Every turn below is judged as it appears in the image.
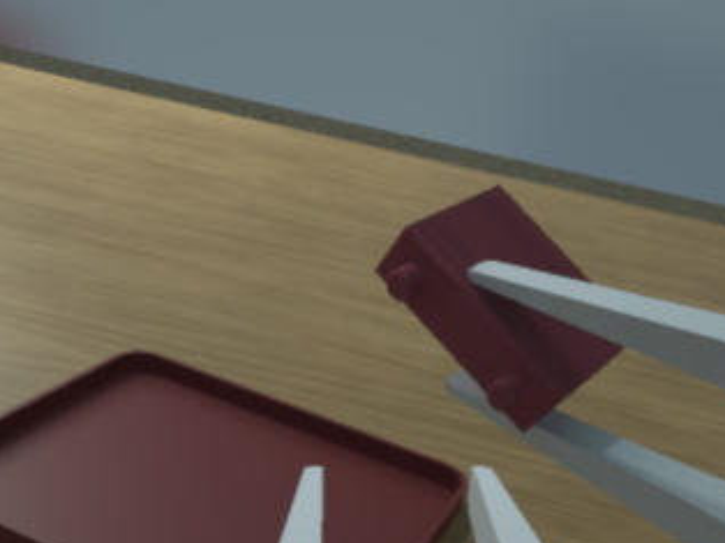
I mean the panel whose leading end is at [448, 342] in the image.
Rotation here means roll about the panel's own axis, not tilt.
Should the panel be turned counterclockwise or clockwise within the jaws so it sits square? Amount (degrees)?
27.0 degrees counterclockwise
